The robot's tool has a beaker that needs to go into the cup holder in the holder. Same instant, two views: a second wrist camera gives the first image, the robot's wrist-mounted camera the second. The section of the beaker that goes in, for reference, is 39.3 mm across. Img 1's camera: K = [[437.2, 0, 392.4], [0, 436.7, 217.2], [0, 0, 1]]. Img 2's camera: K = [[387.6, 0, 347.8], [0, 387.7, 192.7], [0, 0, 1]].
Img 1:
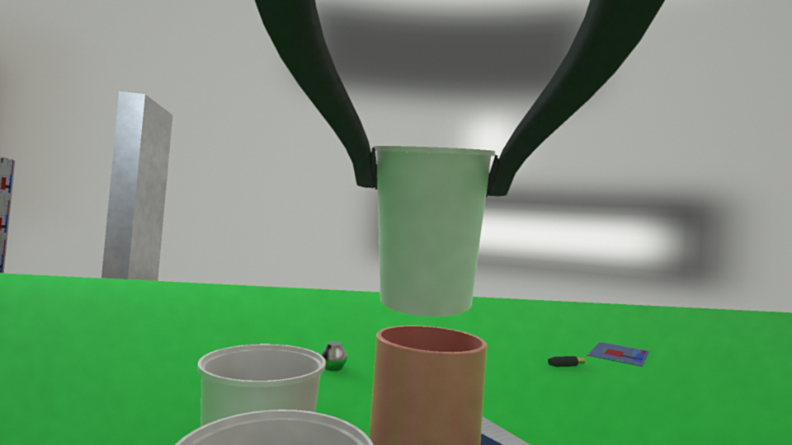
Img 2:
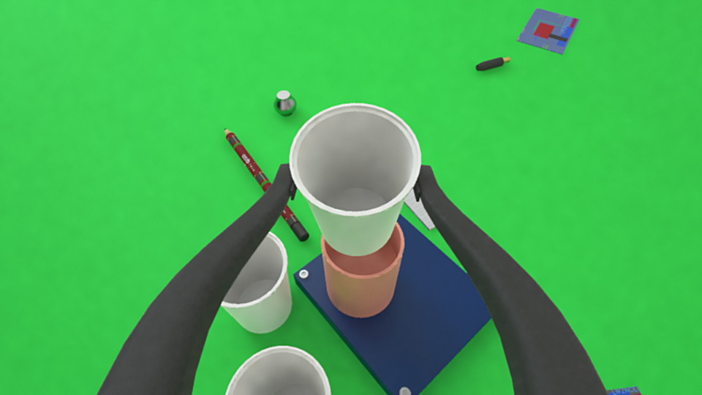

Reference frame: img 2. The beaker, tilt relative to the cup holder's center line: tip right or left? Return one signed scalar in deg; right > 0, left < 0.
+1
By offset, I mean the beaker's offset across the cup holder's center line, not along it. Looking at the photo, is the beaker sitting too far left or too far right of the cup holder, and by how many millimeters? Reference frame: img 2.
Too far left, 4 mm
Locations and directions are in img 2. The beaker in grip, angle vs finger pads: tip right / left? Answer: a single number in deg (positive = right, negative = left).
+1
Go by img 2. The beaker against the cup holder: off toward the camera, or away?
away
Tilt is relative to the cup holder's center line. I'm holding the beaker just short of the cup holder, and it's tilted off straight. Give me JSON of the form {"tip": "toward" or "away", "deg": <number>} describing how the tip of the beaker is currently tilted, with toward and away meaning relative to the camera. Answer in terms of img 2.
{"tip": "away", "deg": 10}
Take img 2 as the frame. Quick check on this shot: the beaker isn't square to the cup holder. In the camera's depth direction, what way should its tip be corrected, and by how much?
Toward the camera, 10°
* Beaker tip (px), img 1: (425, 300)
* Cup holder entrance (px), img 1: (431, 337)
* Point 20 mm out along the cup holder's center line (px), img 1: (434, 290)
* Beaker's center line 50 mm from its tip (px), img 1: (431, 184)
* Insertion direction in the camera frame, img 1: [-0.07, 1.00, -0.03]
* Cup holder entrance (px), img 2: (362, 239)
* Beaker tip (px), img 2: (356, 220)
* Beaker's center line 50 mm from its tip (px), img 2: (355, 174)
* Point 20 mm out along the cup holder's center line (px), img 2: (363, 220)
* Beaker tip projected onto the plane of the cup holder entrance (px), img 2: (356, 234)
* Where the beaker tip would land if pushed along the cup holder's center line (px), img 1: (423, 335)
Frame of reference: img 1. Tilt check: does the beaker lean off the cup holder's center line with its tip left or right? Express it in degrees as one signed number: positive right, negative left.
+1
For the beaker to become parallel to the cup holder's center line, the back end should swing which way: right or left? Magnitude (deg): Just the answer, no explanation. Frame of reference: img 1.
Right, 1°
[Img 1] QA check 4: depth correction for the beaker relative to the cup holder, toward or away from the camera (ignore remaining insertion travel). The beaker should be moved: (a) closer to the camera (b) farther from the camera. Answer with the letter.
a
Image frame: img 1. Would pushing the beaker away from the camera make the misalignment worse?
Yes
